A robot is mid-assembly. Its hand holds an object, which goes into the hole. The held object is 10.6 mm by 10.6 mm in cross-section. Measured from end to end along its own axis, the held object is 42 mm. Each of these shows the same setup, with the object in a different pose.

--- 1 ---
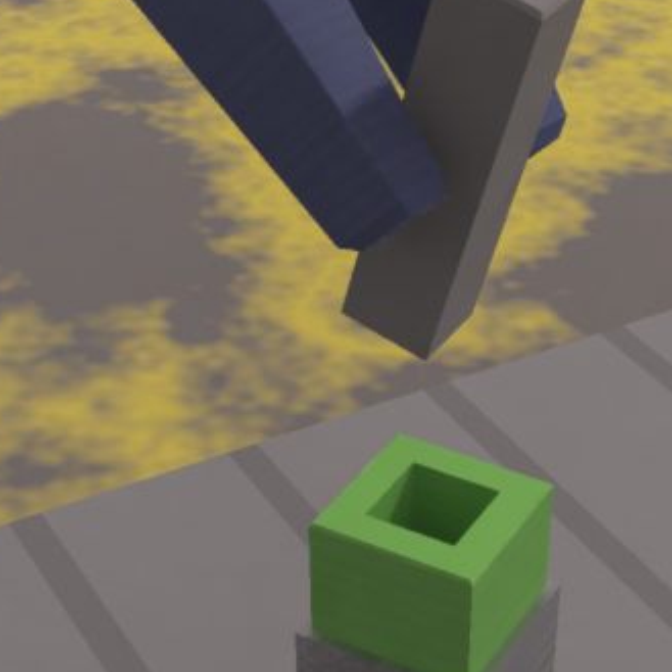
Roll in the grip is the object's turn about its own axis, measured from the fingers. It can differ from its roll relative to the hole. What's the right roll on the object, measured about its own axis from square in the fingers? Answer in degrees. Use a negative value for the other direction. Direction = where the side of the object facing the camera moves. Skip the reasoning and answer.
13

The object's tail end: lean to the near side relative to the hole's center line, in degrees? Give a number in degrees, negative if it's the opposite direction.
8

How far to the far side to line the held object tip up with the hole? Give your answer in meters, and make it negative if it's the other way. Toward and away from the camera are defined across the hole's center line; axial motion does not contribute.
-0.004

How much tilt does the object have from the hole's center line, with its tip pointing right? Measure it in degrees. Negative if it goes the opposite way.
-13

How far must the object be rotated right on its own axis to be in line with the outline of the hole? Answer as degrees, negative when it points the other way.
0
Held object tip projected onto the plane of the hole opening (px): (404, 480)
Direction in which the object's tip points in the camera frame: [-0.26, 0.68, 0.69]

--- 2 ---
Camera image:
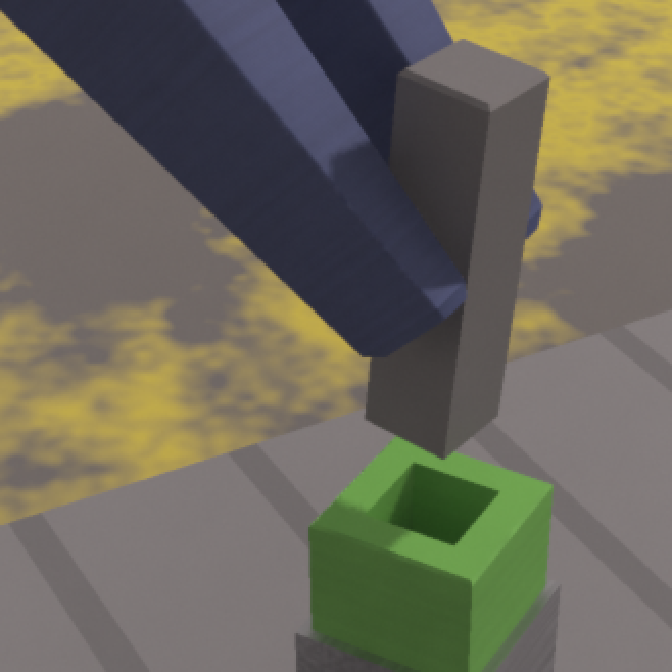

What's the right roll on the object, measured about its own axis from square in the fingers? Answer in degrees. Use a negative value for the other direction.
-7

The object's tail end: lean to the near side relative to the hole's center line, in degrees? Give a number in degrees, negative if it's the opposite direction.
2

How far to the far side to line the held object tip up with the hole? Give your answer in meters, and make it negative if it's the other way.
-0.002

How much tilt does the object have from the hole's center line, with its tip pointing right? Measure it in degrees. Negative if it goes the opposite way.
-5

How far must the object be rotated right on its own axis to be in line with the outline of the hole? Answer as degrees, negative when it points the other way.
7
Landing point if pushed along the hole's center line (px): (429, 489)
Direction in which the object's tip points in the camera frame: [-0.11, 0.77, 0.63]

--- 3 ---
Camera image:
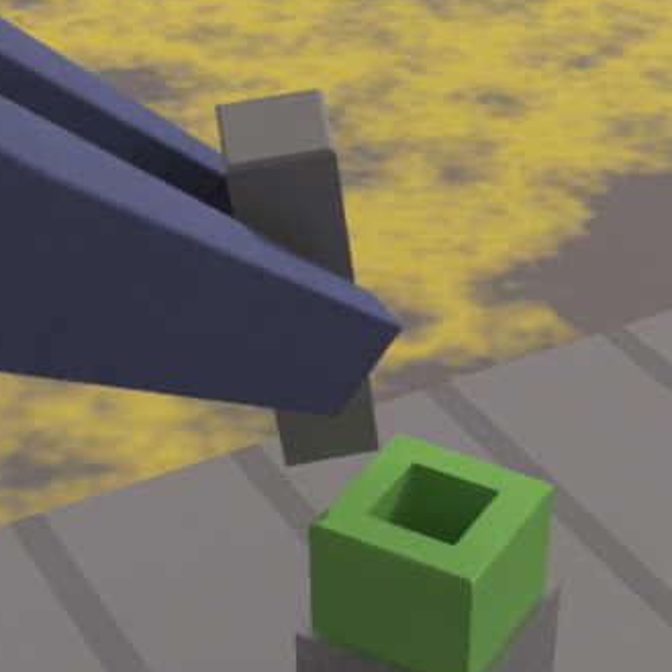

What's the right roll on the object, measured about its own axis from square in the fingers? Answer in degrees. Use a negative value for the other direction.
-20

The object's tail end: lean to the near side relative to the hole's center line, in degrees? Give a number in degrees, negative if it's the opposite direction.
11

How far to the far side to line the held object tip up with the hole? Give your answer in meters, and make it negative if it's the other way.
-0.007

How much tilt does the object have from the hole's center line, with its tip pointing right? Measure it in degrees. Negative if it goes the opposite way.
6
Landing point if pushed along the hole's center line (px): (327, 465)
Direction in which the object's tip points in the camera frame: [0.06, 0.66, 0.75]

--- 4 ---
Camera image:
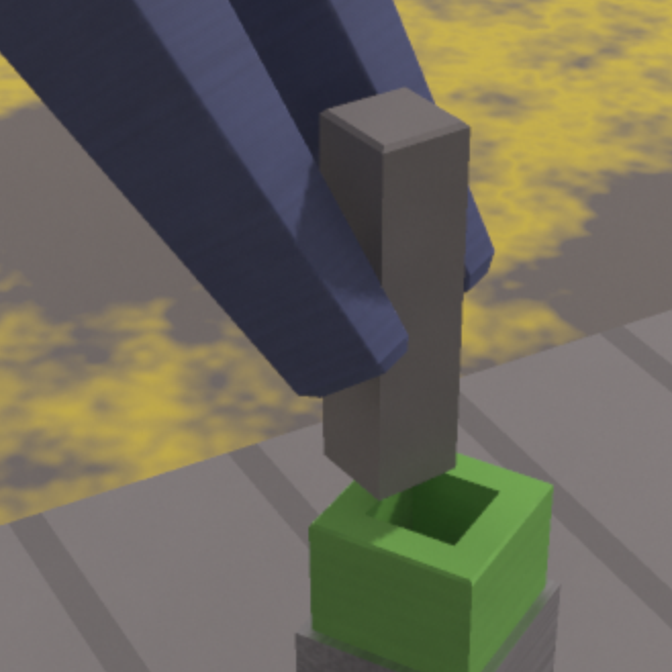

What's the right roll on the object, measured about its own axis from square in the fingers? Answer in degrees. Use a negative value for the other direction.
-24

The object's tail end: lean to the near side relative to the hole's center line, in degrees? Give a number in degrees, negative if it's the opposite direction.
-1

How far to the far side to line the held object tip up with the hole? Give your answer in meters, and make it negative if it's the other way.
-0.002

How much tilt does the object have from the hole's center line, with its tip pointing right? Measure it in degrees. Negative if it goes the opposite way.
0

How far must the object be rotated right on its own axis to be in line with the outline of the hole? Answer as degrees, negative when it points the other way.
24
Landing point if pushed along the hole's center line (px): (389, 491)
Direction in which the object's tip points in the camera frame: [-0.04, 0.80, 0.60]

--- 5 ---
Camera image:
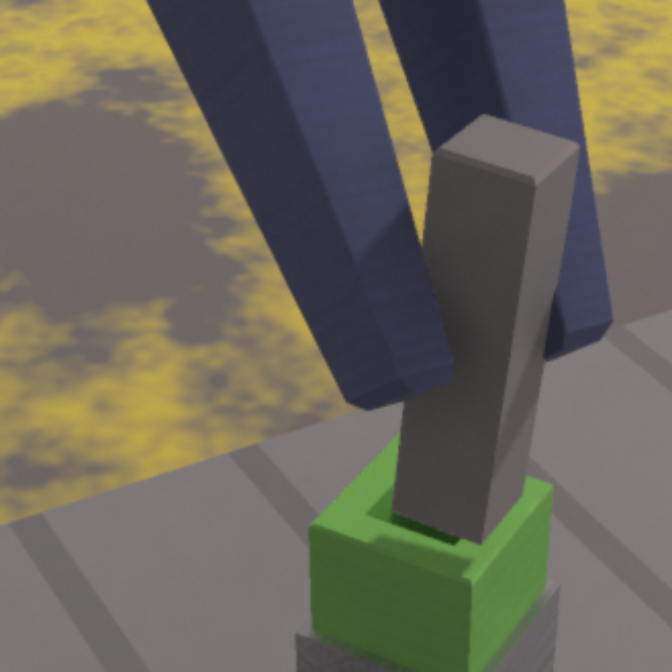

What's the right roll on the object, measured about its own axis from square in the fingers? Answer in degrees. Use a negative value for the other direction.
30

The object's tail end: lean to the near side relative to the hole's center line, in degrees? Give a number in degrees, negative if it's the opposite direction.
-2

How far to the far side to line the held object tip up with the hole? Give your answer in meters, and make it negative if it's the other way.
0.008

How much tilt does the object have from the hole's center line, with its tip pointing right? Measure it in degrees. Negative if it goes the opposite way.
-5

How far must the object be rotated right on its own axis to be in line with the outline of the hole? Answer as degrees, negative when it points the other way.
-2
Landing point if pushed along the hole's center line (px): (455, 546)
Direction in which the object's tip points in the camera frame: [-0.11, 0.81, 0.58]

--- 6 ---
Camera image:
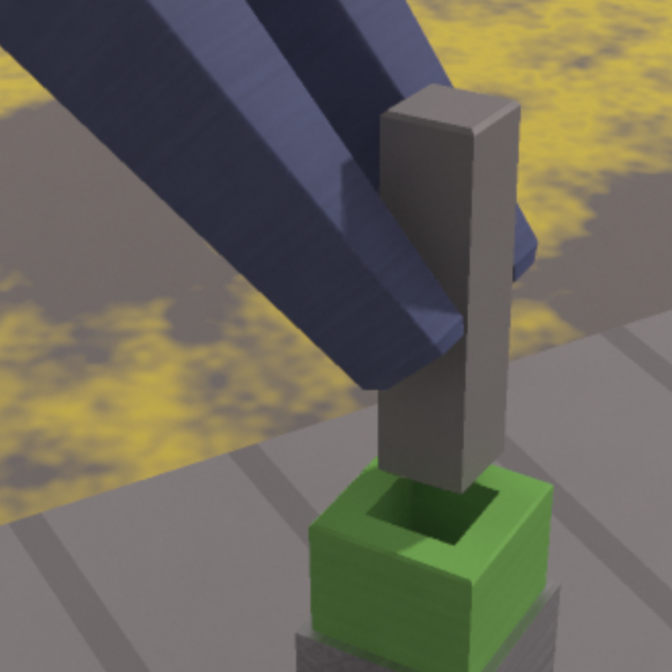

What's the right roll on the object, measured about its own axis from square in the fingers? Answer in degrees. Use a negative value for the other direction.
0

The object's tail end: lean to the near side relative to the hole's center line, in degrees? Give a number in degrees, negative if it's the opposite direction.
-6

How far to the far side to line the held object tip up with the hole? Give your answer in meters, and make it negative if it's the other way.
-0.004

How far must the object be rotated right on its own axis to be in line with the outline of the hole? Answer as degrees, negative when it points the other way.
0
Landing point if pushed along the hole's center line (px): (440, 481)
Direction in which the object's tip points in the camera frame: [-0.03, 0.85, 0.53]

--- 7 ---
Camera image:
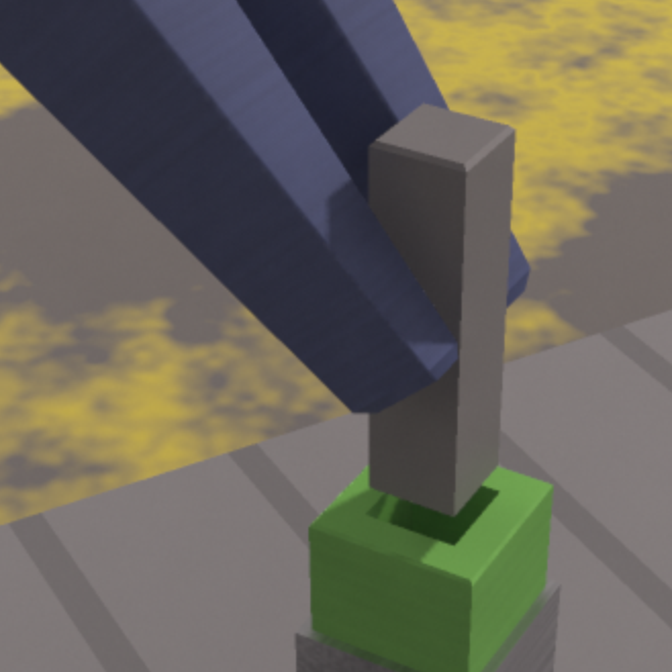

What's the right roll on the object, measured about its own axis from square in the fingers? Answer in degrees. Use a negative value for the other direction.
0

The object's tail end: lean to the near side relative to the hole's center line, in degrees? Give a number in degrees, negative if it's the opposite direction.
0

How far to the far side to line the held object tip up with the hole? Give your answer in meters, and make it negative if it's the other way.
0.000

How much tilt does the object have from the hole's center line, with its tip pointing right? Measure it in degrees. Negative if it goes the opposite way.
0

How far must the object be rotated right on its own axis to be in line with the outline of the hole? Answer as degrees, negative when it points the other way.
0
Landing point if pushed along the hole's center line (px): (433, 502)
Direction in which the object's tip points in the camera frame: [-0.03, 0.79, 0.61]

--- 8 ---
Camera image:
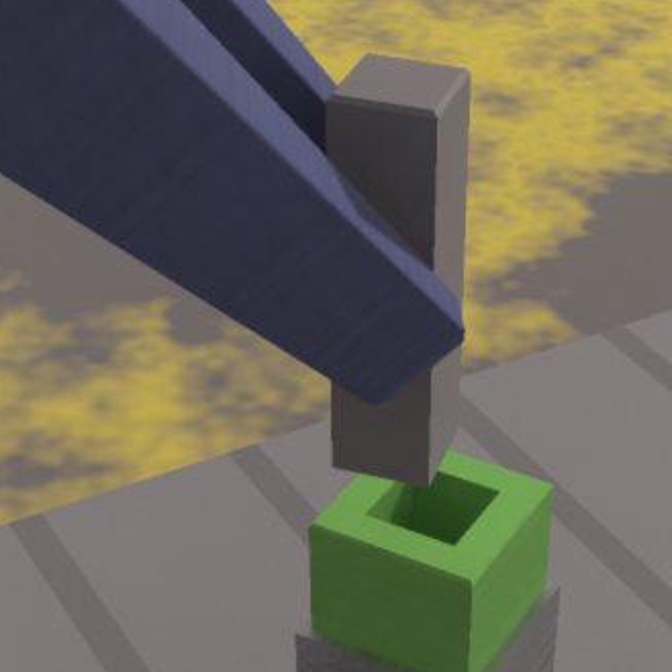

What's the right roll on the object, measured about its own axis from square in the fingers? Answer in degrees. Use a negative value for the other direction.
-24

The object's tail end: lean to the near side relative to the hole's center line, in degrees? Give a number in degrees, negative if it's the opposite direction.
0

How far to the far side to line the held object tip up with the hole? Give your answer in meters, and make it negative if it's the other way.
0.006

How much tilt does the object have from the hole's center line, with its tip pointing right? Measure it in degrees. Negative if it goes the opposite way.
0

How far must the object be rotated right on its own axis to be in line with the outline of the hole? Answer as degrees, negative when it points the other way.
-11
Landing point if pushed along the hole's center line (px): (395, 534)
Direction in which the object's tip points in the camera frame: [-0.03, 0.79, 0.61]
